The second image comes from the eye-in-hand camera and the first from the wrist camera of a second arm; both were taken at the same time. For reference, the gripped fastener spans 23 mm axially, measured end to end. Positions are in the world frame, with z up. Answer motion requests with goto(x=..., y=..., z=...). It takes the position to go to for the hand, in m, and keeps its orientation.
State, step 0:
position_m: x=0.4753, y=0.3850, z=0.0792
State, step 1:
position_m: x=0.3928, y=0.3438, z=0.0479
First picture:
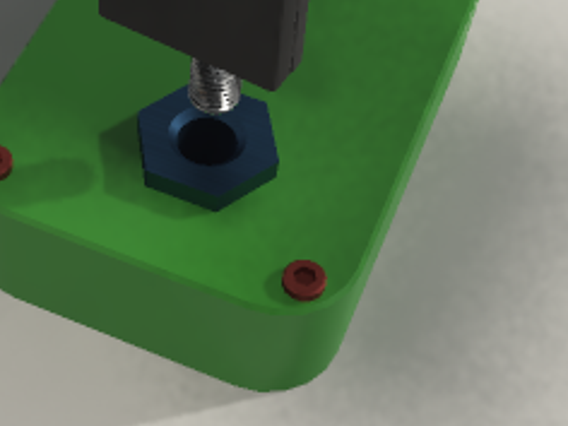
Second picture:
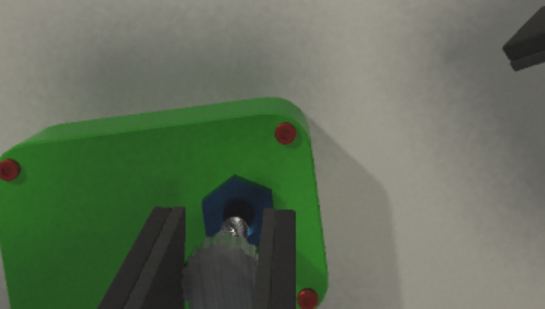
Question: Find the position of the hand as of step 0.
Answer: x=0.4753, y=0.3850, z=0.0792
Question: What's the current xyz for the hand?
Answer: x=0.3928, y=0.3438, z=0.0479
